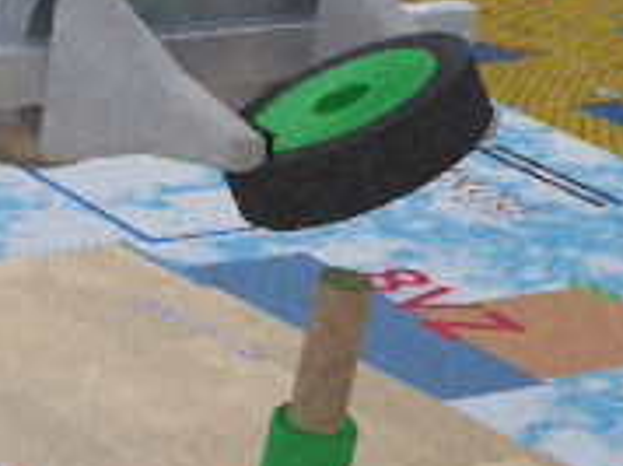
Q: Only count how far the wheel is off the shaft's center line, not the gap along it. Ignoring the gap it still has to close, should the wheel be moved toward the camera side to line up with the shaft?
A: Yes
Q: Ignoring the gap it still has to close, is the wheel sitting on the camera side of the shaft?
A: No
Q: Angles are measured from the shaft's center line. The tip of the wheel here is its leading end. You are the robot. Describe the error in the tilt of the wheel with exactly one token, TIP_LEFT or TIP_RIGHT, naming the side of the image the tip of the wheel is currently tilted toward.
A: TIP_RIGHT
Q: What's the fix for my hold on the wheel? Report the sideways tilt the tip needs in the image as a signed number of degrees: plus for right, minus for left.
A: -33°
